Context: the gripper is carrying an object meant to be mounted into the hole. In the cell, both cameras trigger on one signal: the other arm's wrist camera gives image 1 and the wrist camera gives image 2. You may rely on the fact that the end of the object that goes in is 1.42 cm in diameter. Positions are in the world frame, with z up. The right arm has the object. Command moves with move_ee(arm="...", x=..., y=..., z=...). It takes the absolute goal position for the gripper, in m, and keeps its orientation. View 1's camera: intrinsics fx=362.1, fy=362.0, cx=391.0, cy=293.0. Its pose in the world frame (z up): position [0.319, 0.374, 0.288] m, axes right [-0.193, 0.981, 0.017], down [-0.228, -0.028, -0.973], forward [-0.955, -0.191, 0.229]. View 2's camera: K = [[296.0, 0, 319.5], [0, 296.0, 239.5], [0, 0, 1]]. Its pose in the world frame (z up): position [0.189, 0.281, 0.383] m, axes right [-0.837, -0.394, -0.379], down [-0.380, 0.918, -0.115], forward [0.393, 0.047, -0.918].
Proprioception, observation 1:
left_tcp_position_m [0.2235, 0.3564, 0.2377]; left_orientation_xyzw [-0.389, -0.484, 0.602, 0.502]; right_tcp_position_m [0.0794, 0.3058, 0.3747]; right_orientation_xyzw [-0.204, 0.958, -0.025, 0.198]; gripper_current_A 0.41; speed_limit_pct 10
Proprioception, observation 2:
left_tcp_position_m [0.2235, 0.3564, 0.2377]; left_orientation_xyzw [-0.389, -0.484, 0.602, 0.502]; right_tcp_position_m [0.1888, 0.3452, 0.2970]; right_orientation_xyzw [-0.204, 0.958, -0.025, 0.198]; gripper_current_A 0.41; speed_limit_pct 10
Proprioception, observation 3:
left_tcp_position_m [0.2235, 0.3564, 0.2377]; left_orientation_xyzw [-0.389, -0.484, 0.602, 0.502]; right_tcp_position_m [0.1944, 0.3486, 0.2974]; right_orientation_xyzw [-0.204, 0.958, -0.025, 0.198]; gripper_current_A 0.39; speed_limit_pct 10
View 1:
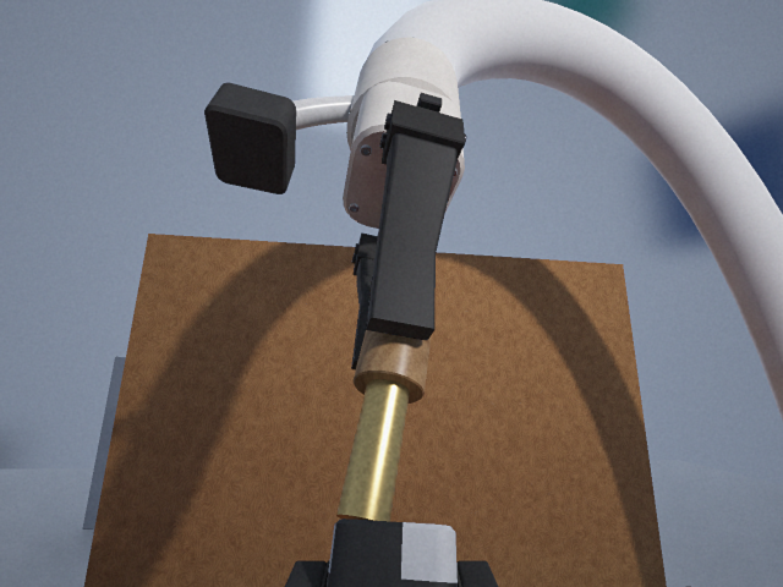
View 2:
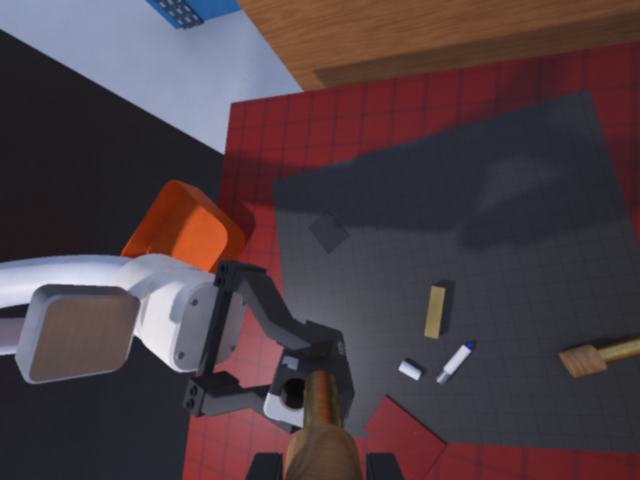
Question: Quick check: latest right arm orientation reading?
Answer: [-0.204, 0.958, -0.025, 0.198]

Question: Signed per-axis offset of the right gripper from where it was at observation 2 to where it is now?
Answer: [0.0056, 0.0034, 0.0004]

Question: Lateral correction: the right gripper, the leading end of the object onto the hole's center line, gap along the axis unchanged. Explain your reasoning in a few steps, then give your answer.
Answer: Now at [0.1944, 0.3486, 0.2974]
Move by [0.0075, 0.0089, 0.0035]
x: 0.1944 + 0.0075 = 0.2019
y: 0.3486 + 0.0089 = 0.3575
z: 0.2974 + 0.0035 = 0.3009
So: move_ee(arm="right", x=0.2019, y=0.3575, z=0.3009)
